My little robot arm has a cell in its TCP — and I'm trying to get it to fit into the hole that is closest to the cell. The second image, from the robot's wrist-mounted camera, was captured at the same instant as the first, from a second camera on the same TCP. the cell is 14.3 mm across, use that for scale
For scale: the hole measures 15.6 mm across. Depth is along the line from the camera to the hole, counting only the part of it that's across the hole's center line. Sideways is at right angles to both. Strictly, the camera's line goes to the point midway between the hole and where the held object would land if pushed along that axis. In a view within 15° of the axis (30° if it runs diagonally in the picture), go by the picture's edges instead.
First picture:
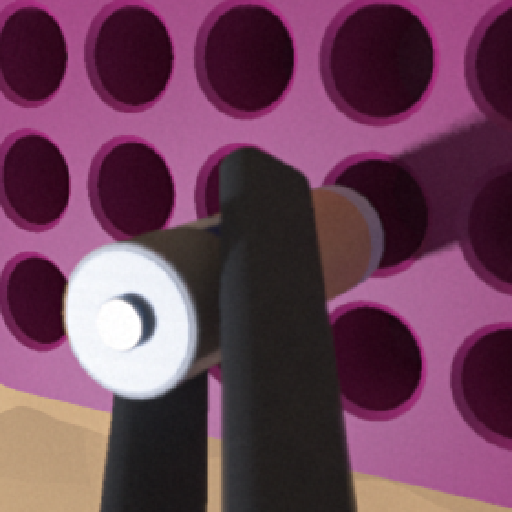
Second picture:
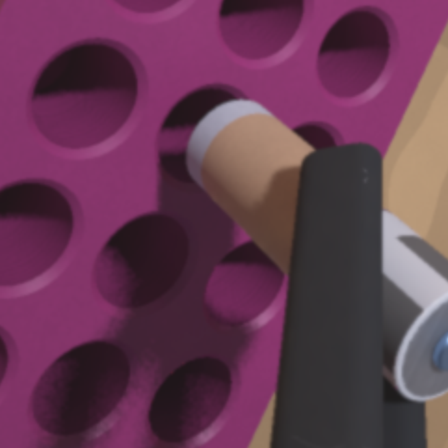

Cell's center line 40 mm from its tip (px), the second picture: (394, 295)
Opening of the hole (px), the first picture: (372, 215)
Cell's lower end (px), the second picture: (229, 144)
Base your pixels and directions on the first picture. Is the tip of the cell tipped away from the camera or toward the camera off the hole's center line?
Away
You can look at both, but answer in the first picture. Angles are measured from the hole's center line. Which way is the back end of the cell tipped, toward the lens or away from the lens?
Toward the lens
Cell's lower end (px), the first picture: (333, 238)
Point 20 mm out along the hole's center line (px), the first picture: (304, 237)
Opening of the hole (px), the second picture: (207, 138)
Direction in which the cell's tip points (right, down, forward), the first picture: [0.42, -0.15, 0.89]
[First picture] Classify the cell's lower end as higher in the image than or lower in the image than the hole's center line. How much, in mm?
Lower, 1.2 mm
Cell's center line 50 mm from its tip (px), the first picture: (126, 322)
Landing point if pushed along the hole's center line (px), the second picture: (201, 124)
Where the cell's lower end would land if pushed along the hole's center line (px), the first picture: (360, 228)
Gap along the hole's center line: 8.4 mm
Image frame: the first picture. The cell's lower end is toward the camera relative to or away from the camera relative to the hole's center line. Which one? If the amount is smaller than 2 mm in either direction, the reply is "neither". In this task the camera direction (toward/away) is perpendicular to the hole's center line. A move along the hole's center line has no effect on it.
Away
